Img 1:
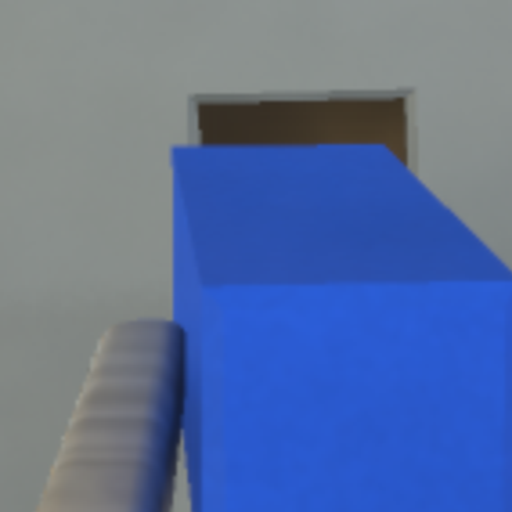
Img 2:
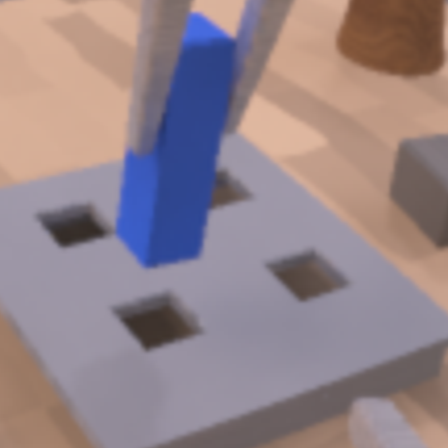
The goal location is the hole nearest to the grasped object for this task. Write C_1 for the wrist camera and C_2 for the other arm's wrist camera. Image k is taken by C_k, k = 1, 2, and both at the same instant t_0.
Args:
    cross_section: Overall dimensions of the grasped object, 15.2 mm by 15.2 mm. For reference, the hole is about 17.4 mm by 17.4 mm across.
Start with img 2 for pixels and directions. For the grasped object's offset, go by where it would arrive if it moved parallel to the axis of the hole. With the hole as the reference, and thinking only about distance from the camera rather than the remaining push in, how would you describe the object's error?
Closer to the camera than the target
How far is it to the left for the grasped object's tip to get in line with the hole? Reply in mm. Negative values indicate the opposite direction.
-2.1
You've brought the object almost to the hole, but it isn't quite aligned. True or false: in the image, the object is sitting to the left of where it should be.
True
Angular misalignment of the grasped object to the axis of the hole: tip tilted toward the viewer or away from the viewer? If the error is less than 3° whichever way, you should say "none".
none
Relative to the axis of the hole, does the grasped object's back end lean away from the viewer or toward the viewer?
away
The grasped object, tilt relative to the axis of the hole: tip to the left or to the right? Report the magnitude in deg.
left, 3.4°
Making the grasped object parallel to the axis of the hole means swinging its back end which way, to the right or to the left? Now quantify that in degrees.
left, 3.4°
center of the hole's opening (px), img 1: (304, 205)
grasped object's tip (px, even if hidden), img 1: (277, 247)
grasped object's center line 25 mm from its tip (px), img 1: (306, 314)
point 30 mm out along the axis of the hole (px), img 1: (312, 267)
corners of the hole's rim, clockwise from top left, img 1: (196, 104), (406, 98), (411, 306), (202, 312)
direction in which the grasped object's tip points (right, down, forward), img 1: [-0.10, -0.08, 0.99]
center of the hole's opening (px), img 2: (159, 319)
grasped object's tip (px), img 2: (157, 249)
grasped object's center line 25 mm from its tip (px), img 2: (171, 157)
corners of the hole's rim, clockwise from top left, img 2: (112, 308), (171, 291), (206, 329), (146, 348)
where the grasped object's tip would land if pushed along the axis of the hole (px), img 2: (150, 321)
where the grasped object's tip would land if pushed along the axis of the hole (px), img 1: (275, 205)
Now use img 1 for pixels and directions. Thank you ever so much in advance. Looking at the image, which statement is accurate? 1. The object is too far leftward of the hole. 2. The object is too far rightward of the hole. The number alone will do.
1
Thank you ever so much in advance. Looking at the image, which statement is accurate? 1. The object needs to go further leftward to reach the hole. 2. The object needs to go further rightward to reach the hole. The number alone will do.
2
